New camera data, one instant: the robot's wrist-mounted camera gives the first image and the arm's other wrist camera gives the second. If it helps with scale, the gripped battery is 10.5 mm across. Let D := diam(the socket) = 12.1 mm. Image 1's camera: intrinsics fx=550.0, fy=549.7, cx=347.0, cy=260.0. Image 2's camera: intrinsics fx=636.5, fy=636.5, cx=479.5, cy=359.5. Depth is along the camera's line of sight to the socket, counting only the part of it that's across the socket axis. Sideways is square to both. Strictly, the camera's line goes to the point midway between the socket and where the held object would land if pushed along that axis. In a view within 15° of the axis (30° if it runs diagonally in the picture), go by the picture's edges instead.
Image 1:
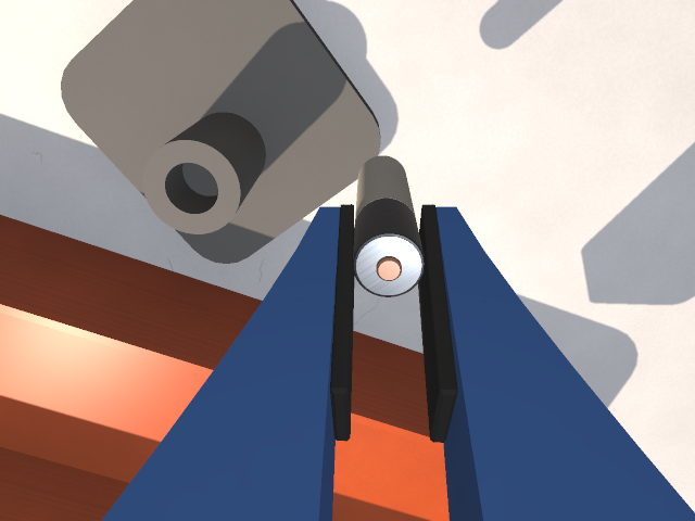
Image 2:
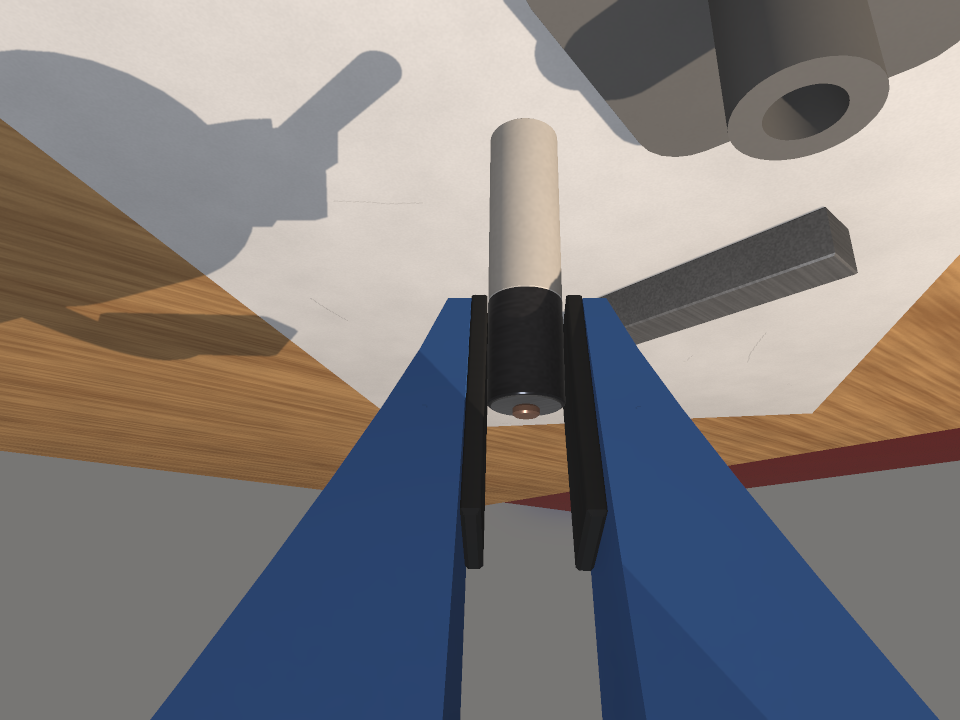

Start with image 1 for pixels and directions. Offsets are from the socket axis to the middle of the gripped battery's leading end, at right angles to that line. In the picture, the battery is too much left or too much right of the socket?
Too much right

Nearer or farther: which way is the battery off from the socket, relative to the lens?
Nearer

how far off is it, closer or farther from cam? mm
closer, 22.0 mm
